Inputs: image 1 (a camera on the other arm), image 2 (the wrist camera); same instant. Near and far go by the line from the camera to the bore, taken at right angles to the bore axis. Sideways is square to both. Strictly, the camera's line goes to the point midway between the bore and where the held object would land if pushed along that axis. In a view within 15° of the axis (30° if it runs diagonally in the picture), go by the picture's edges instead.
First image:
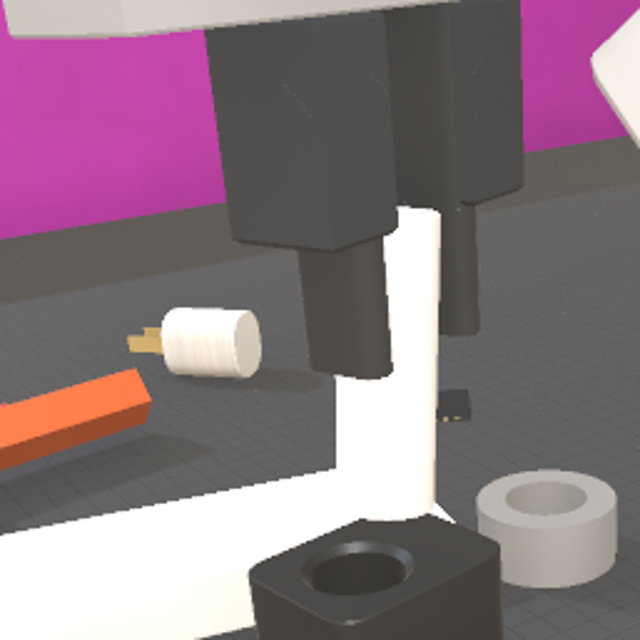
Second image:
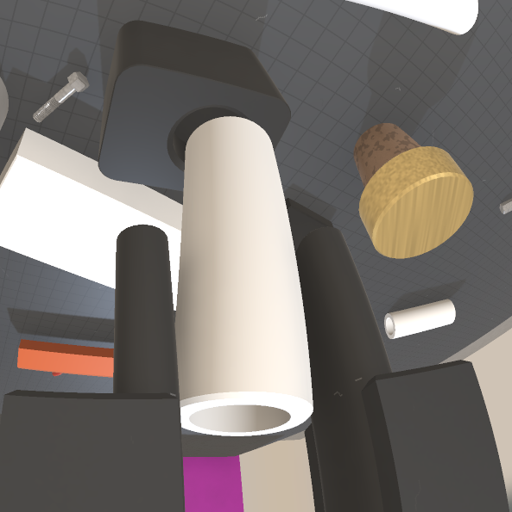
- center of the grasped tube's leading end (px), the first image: (385,504)
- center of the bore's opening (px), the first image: (357,567)
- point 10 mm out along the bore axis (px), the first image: (353,525)
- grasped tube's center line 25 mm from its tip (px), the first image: (386,383)
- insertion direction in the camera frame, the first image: [0.05, 0.89, 0.45]
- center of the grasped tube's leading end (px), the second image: (229,154)
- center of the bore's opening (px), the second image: (212,143)
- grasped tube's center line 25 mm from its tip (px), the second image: (236,237)
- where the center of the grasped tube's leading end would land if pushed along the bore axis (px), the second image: (216,115)
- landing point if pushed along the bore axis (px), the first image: (391,577)
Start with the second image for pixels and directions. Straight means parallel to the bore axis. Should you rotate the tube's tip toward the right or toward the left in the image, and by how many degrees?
Toward the left, 7°
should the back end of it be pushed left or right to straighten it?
right
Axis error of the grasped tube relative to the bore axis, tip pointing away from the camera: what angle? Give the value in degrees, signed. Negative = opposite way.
+3
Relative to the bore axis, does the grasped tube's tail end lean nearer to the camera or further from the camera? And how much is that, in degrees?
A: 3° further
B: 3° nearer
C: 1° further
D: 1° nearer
B
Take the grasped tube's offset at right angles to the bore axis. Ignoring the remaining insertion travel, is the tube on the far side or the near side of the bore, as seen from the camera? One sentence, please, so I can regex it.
It is on the near side.
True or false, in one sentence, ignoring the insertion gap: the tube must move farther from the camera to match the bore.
True, it must move farther from the camera.
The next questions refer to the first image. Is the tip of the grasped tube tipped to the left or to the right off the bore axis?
left
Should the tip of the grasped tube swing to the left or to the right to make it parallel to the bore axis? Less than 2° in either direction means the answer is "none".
right
